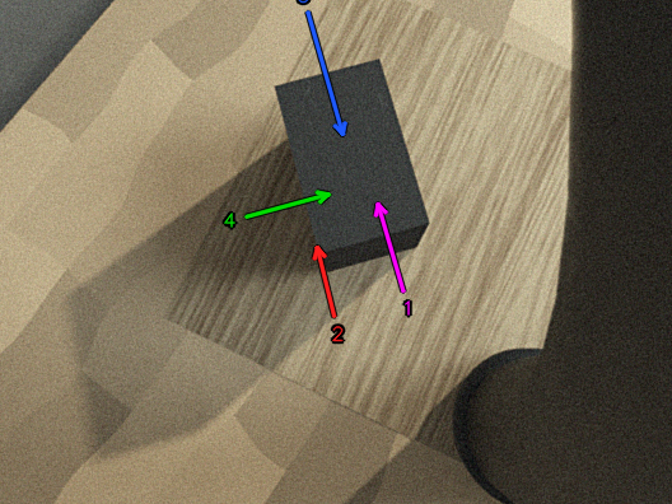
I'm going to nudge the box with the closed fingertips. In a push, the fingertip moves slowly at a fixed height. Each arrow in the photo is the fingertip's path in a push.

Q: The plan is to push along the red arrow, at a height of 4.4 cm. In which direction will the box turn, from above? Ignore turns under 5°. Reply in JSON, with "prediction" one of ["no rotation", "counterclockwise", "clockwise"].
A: {"prediction": "clockwise"}
